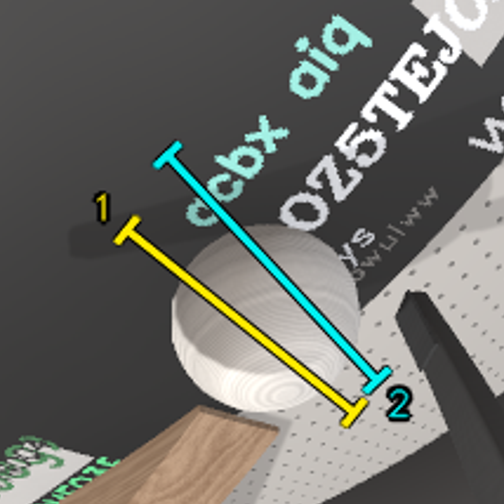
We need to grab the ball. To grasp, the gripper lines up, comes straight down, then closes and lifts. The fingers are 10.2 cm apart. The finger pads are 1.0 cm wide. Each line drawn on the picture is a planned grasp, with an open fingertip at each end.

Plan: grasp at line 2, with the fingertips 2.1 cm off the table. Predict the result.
It's held firmly, and lifts cleanly.
